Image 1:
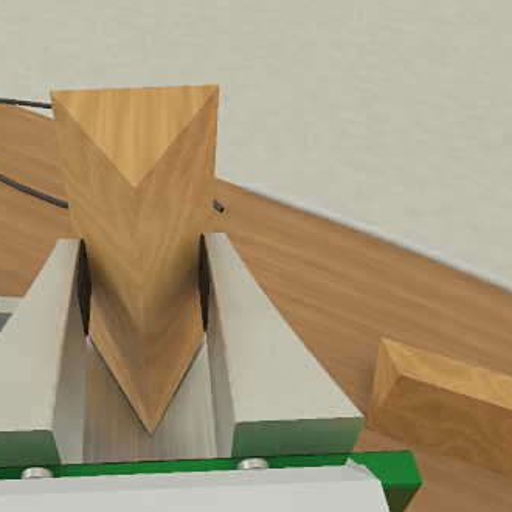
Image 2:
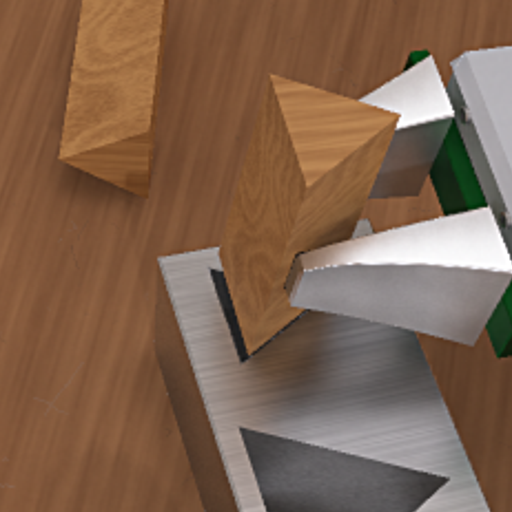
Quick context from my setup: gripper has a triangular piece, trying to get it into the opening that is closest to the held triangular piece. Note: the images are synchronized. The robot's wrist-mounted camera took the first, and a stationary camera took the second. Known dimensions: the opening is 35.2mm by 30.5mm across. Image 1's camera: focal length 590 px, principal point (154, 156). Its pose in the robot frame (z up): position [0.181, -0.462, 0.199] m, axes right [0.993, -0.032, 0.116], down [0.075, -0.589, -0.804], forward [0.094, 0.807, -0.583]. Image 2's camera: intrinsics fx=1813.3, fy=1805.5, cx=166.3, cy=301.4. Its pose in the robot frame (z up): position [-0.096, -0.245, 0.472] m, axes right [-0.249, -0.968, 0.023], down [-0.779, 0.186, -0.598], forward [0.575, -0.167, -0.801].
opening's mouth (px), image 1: (148, 367)
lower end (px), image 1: (149, 365)
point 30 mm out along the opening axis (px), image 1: (160, 299)
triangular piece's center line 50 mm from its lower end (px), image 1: (142, 249)
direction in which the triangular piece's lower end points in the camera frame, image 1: [0.03, 0.77, 0.64]
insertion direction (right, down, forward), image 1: [-0.12, 0.80, 0.58]
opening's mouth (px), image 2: (259, 306)
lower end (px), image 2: (266, 298)
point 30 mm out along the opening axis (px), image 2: (266, 242)
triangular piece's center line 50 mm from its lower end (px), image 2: (297, 206)
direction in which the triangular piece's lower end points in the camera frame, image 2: [-0.12, 0.49, 0.86]
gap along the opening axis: 4 mm
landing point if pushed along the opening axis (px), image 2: (265, 306)
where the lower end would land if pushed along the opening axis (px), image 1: (147, 373)

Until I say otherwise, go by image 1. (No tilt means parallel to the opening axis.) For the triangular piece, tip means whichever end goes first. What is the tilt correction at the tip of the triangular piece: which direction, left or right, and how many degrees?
Left, 7.4°

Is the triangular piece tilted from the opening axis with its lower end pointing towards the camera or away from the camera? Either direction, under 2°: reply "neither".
away

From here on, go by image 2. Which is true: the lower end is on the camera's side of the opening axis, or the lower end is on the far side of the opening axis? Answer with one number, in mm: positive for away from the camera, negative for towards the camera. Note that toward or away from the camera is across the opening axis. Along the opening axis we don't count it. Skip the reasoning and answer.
+1
